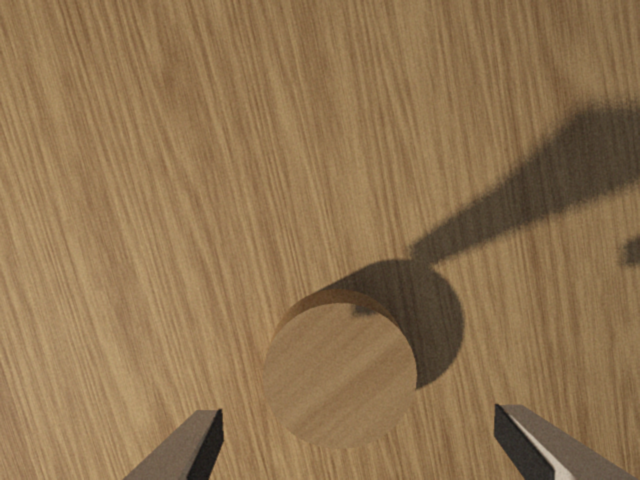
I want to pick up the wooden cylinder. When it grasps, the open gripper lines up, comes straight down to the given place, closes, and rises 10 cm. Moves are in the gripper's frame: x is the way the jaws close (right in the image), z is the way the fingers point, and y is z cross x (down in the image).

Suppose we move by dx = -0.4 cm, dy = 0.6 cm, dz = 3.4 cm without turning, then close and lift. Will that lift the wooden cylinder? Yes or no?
No
